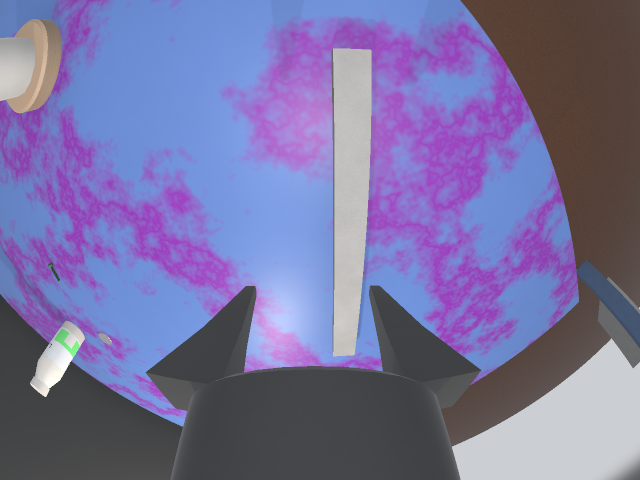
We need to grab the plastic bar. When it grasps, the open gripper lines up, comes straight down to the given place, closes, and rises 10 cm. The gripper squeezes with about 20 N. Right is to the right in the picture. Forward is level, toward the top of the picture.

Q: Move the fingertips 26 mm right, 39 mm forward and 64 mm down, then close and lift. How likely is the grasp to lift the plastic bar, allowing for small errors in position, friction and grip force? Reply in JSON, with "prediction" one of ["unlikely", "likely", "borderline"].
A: {"prediction": "likely"}
